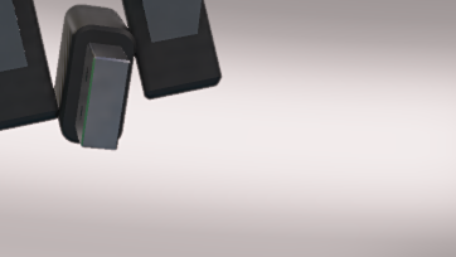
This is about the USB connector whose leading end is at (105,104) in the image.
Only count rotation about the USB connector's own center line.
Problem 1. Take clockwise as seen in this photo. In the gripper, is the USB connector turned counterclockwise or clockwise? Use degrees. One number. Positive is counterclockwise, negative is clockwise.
-20

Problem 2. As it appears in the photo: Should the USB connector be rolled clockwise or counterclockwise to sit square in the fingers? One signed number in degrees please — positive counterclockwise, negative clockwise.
20

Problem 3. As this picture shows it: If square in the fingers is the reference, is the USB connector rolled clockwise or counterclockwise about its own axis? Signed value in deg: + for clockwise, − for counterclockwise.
20

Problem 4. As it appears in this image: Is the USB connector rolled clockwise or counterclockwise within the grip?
Clockwise
